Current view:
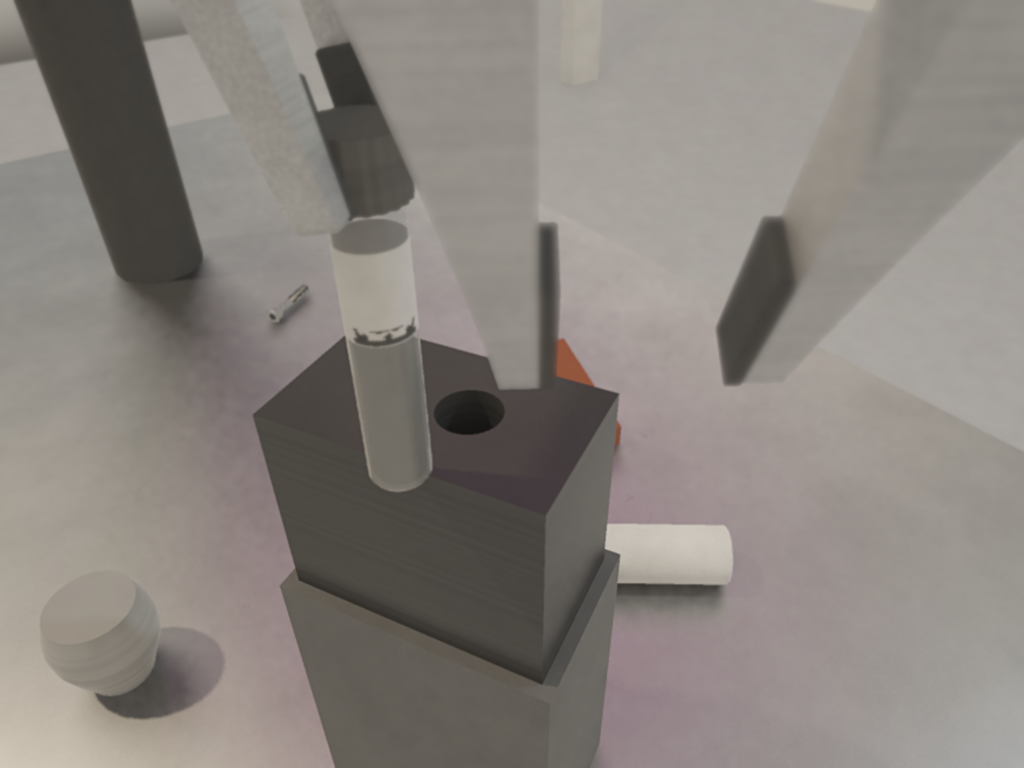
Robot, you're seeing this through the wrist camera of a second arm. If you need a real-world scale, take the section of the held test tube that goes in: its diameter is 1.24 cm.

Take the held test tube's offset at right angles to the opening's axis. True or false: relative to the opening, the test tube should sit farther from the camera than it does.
True
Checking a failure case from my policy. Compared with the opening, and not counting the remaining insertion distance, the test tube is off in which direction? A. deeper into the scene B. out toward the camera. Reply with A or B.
B
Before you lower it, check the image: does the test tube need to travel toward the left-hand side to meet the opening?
No
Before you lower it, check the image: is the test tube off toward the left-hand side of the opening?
Yes
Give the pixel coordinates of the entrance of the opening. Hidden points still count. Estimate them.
[469, 411]
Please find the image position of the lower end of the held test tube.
[401, 471]
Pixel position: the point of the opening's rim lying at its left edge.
[433, 415]
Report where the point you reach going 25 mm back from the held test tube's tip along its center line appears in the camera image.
[387, 368]
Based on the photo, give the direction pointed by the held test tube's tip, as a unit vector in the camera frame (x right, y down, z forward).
[0.01, 0.79, 0.61]
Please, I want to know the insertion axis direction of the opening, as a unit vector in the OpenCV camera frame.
[0.01, 0.79, 0.61]
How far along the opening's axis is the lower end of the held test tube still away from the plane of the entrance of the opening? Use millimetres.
4.4 mm
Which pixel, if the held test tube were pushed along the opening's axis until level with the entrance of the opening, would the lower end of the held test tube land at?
[403, 487]
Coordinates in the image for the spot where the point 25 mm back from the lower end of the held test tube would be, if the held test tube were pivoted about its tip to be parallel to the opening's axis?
[387, 368]
